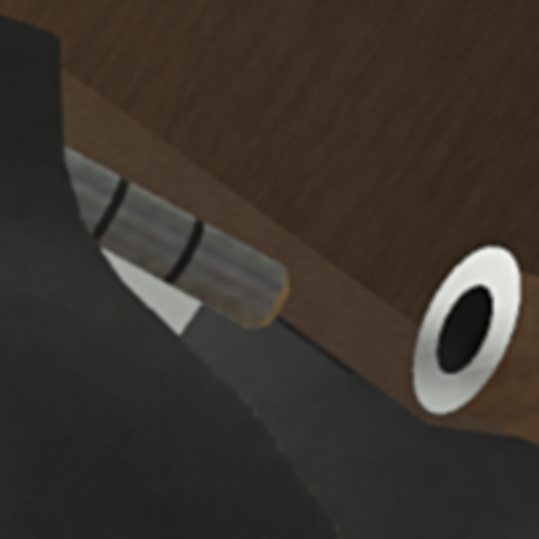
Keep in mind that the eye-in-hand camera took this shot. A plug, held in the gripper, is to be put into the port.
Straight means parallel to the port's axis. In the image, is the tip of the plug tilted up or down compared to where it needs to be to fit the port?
down
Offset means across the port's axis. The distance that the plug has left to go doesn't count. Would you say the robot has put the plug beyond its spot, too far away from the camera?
Yes
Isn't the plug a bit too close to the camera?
No
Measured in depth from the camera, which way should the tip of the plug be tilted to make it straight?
Away from the camera
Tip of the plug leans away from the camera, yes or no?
No
